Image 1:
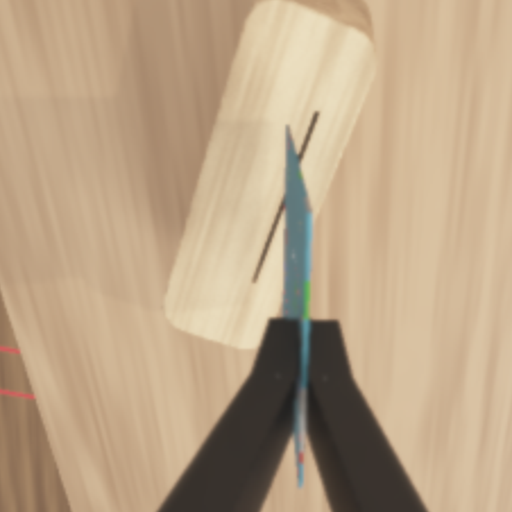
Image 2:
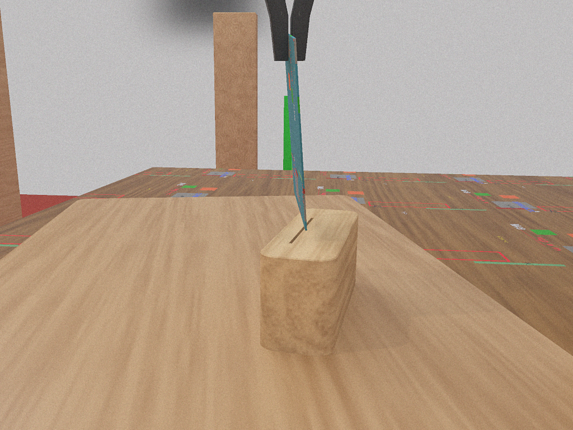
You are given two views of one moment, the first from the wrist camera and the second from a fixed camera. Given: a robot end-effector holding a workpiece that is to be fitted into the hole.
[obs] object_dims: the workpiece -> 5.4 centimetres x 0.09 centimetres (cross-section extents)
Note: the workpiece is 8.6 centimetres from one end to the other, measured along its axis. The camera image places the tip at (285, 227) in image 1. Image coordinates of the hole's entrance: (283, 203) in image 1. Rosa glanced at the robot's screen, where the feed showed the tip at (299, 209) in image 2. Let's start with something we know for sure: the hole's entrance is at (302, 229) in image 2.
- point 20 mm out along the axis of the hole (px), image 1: (278, 235)
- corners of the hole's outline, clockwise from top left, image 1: (313, 113), (319, 115), (256, 281), (251, 279)
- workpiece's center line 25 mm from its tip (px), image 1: (289, 256)
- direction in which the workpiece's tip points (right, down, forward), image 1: [-0.09, -0.50, 0.86]
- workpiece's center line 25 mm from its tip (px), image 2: (297, 163)
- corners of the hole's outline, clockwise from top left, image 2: (311, 217), (313, 218), (292, 242), (289, 242)
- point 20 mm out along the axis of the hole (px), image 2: (303, 191)
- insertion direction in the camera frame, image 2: [-0.01, 0.97, 0.22]
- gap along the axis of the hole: 10 mm
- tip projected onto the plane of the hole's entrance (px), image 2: (299, 228)
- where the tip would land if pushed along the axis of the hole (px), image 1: (287, 212)
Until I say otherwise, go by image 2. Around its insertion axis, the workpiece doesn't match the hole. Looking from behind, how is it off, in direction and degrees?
Counter-clockwise by 18°
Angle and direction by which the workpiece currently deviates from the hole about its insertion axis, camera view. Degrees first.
18° counterclockwise
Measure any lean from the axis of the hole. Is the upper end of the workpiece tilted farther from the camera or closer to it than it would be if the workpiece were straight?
closer
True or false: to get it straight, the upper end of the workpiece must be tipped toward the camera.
False
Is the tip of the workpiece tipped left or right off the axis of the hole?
right
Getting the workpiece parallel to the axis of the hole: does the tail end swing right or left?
right
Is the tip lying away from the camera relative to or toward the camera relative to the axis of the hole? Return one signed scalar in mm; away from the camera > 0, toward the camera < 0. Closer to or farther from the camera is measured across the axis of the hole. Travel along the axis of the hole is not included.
2
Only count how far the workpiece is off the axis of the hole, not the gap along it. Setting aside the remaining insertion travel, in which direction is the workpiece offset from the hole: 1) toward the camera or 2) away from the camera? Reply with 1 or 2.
2
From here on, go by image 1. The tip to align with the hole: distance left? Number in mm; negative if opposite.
2
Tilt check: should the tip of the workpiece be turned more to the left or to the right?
right
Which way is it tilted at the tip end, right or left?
left
